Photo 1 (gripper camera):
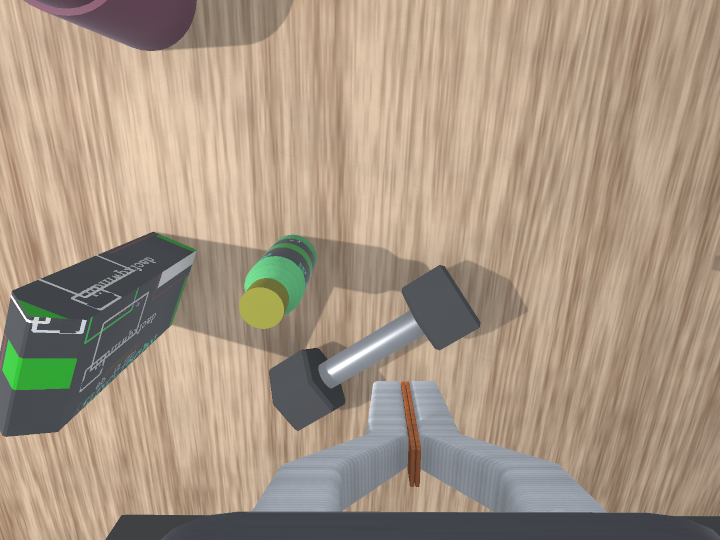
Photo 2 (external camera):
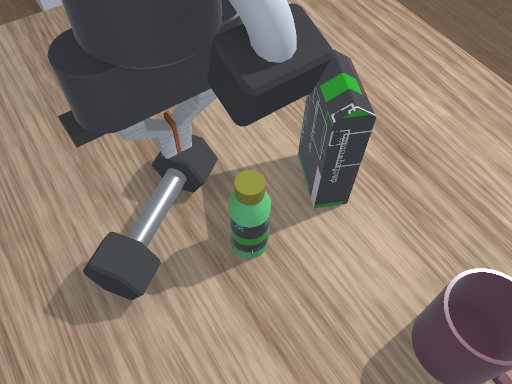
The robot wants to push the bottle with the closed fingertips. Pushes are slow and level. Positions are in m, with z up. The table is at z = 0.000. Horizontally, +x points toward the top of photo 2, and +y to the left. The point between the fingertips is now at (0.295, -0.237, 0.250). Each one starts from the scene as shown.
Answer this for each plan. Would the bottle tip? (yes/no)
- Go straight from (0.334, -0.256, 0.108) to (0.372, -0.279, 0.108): yes
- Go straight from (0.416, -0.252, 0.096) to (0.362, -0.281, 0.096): yes
